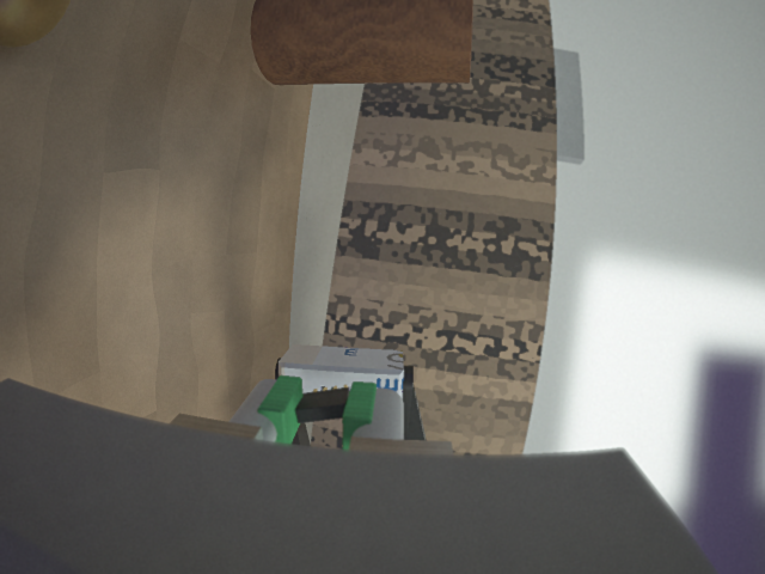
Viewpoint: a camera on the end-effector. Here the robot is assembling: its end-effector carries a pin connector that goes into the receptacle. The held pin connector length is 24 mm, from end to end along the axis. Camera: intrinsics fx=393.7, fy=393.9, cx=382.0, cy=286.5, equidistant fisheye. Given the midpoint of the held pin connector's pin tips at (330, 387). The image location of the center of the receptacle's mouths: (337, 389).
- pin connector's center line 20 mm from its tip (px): (322, 409)
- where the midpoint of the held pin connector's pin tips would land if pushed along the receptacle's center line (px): (332, 384)
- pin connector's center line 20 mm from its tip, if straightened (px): (320, 414)
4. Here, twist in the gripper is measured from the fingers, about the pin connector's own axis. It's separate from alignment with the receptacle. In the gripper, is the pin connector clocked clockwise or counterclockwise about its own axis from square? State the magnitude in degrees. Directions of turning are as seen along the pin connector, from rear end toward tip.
counterclockwise, 11.9°
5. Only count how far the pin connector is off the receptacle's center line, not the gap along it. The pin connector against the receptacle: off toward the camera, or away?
toward the camera
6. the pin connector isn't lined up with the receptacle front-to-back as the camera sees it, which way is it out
forward, toward the camera
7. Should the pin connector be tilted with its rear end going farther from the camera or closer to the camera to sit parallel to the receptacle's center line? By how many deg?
farther, 5.5°
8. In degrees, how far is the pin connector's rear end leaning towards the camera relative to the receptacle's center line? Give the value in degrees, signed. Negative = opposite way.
5.5
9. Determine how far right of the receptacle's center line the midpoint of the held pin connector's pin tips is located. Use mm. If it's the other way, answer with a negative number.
-2
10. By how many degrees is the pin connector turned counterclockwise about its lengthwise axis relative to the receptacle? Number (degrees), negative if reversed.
11.7
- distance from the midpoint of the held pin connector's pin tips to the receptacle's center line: 3 mm
